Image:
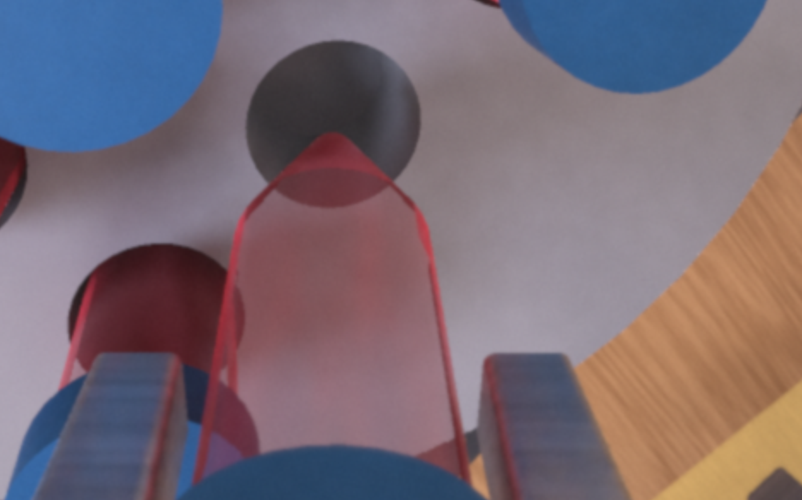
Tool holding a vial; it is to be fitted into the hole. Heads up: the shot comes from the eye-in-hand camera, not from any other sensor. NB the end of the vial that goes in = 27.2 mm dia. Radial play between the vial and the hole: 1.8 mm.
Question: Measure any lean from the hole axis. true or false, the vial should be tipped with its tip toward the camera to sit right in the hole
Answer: false

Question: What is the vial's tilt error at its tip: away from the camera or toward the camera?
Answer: The tip is off by 7.5° toward the camera.

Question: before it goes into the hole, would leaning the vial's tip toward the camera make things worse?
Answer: yes

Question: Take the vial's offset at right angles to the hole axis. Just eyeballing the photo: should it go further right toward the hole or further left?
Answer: It should go further right.

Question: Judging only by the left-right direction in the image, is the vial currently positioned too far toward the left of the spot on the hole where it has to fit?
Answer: Yes

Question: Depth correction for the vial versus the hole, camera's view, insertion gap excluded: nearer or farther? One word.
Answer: nearer

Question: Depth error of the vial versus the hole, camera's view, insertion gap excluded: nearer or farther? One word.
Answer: farther

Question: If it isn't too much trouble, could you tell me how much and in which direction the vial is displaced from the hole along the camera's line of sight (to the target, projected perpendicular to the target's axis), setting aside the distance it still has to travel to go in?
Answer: 1 mm away from the camera

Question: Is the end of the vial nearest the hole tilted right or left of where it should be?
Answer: right

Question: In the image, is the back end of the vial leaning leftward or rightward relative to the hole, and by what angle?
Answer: Leftward, 11.3°
